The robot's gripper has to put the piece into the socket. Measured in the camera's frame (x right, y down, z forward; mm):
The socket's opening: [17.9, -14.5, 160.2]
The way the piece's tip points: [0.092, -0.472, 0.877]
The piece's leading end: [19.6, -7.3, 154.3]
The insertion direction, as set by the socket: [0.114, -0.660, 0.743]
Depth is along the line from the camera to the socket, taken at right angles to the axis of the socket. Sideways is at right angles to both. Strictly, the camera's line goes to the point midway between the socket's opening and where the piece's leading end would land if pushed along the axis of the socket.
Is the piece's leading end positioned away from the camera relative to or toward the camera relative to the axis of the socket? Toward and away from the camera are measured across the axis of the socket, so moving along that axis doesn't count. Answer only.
Away
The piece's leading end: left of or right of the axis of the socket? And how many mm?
2.7 mm right
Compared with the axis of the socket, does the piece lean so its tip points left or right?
Left
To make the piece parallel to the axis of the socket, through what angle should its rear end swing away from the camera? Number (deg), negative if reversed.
13
